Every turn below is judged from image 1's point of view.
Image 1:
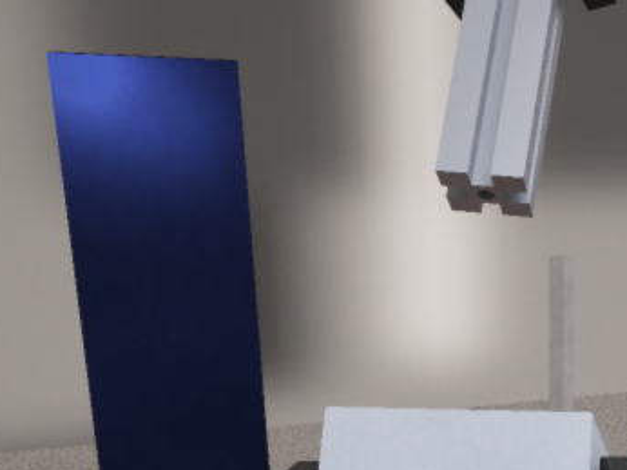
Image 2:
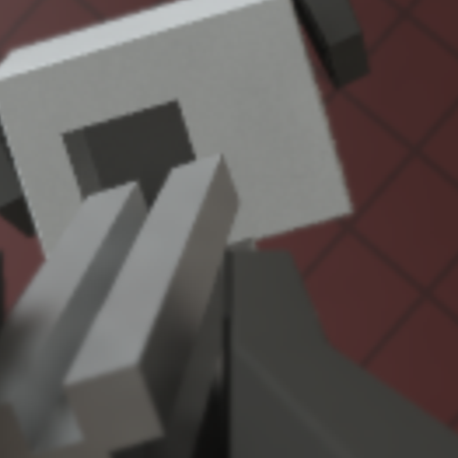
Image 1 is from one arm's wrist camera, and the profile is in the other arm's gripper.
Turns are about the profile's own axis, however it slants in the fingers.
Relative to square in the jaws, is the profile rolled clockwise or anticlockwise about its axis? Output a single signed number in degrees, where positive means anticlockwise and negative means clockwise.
-20
